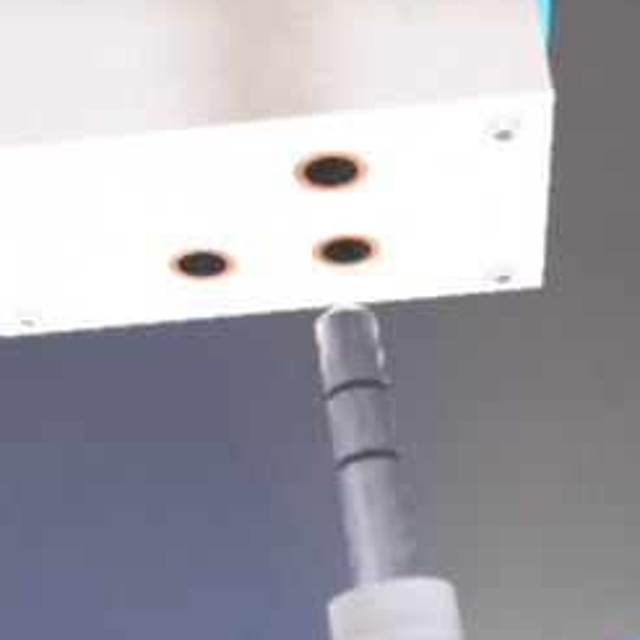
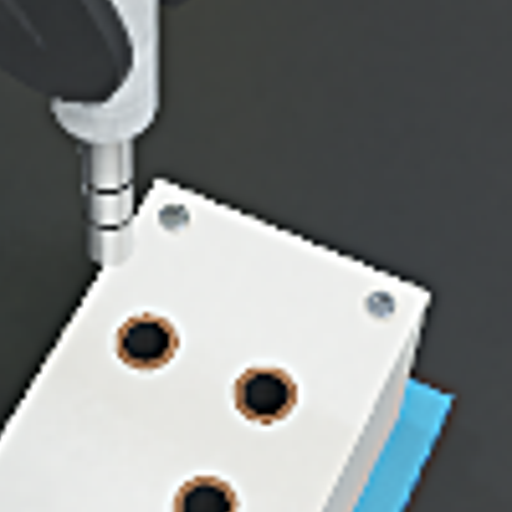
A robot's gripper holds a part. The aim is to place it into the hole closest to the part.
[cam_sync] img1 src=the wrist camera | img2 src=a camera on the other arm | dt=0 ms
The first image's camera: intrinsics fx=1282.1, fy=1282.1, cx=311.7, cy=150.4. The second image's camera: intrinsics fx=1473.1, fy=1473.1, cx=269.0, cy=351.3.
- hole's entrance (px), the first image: (331, 171)
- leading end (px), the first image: (344, 314)
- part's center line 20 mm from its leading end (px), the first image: (373, 495)
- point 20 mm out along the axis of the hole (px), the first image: (340, 322)
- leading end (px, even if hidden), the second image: (110, 250)
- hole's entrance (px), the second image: (146, 341)
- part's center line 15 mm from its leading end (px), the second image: (108, 182)
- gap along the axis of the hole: 21.3 mm
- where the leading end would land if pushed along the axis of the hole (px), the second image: (121, 325)
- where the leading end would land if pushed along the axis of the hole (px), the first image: (333, 149)
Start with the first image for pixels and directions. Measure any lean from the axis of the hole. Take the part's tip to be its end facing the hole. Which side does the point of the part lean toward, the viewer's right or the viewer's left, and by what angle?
The viewer's left, 5°
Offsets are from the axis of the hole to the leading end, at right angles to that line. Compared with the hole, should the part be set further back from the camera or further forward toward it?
Further back
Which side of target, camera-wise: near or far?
Near.
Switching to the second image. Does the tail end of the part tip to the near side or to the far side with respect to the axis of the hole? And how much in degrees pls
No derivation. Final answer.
4° to the far side
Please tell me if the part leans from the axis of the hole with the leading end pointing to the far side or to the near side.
near side
